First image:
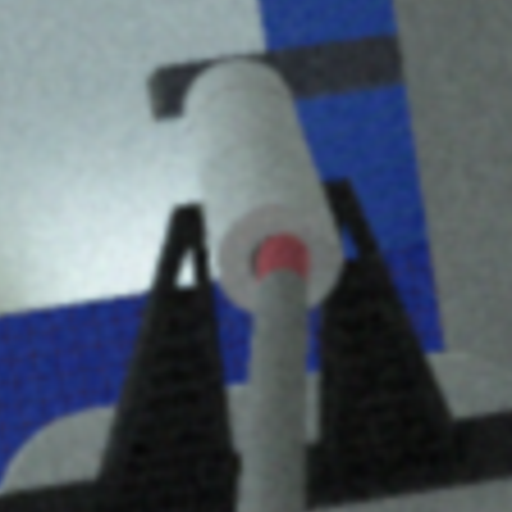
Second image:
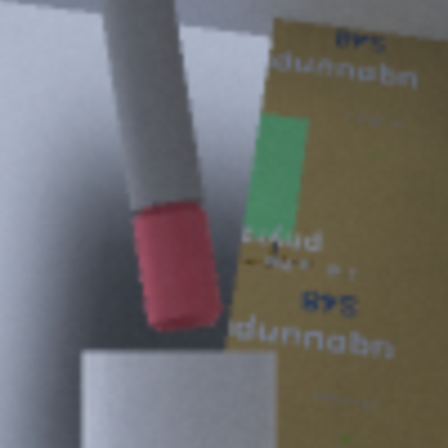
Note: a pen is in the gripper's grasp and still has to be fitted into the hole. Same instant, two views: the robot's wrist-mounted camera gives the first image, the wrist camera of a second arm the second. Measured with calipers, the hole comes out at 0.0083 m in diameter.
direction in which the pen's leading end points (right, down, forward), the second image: [0.15, 0.99, -0.02]
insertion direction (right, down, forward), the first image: [-0.12, -0.60, 0.79]
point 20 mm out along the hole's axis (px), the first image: (298,329)
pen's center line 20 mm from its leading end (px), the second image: (156,126)
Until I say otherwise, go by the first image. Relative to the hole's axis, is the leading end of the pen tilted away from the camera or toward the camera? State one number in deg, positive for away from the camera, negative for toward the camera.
4
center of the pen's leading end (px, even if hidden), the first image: (284,254)
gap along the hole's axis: 2 mm
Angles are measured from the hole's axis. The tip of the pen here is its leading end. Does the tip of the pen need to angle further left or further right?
Further left
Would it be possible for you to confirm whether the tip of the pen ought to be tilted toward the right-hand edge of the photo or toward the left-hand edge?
It ought to be tilted toward the left-hand edge.
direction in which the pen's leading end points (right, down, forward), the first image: [0.04, -0.59, 0.81]
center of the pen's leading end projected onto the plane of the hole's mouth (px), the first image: (282,246)
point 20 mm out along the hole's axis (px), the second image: (180,143)
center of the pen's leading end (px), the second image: (186,328)
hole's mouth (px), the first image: (279,261)
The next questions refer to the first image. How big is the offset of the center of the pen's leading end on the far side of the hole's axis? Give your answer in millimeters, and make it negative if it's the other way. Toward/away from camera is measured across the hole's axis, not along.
-2
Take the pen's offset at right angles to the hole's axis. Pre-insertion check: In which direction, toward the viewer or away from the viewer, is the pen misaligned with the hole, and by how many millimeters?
Toward the viewer, 2 mm
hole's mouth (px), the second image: (180,352)
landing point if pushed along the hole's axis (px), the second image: (186,351)
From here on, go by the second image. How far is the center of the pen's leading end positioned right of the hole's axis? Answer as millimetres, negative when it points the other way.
1
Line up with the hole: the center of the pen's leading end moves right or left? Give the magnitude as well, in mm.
1 mm left
